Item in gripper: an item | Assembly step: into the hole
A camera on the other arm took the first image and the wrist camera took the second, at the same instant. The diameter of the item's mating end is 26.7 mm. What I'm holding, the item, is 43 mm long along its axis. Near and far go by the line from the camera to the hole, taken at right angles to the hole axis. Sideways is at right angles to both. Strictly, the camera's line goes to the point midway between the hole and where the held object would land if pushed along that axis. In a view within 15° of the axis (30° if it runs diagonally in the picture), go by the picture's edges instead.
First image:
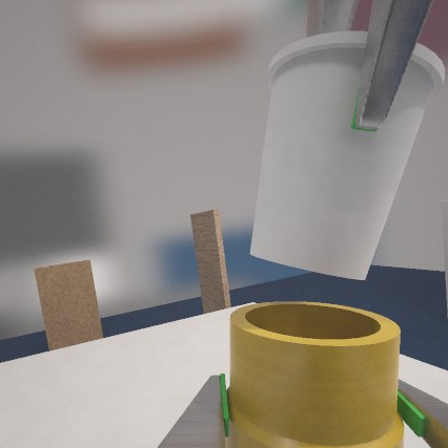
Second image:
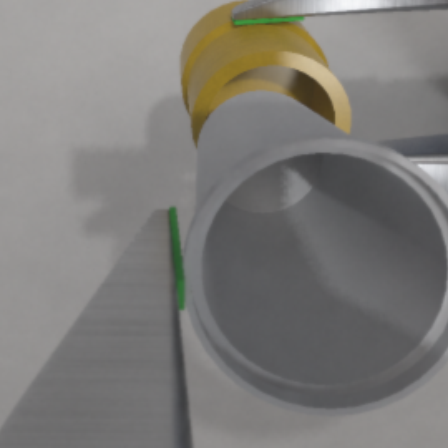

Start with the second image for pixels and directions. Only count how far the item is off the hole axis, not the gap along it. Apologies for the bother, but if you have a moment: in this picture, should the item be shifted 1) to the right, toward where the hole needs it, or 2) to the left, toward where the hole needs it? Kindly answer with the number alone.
1
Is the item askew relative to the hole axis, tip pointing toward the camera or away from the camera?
Away
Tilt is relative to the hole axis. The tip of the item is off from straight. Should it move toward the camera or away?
toward
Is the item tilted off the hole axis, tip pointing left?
Yes
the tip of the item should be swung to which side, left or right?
right
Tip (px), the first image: [304, 265]
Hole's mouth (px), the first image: [309, 318]
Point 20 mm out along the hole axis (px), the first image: [311, 230]
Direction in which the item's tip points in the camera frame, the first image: [-0.20, 0.98, 0.09]
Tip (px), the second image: [261, 153]
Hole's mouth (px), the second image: [270, 124]
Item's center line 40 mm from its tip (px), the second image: [320, 265]
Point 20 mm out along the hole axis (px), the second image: [291, 176]
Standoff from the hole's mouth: 11.7 mm
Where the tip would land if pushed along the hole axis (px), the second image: [251, 124]
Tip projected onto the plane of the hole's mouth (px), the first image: [303, 313]
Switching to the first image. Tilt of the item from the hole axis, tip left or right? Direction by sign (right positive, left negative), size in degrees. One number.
-11
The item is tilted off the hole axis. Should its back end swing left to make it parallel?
Yes
